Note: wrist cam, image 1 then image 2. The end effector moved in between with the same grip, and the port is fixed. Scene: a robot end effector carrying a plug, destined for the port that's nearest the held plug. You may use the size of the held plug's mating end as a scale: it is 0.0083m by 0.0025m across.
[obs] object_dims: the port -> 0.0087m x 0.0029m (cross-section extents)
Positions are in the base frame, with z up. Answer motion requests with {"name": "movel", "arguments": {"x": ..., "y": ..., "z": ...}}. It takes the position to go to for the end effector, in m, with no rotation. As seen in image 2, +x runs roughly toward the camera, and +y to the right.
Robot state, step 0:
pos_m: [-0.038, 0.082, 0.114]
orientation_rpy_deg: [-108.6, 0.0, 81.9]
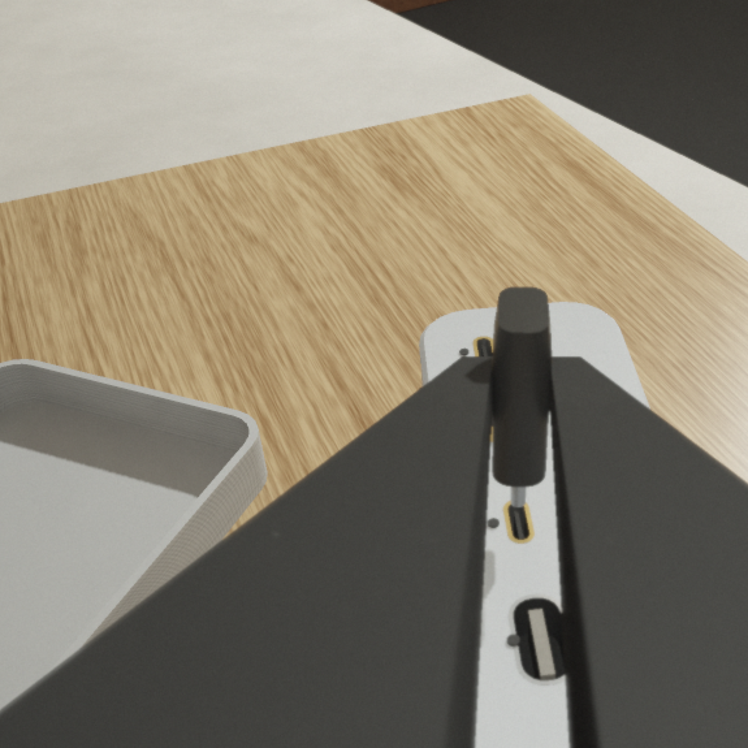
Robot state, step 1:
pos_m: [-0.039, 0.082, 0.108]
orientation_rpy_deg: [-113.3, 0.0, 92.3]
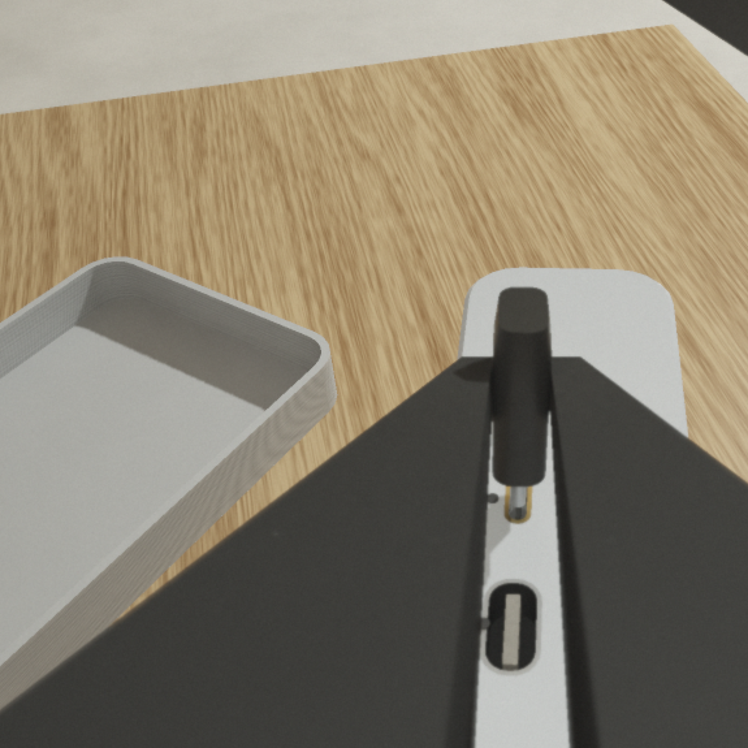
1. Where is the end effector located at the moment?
[-0.039, 0.082, 0.108]
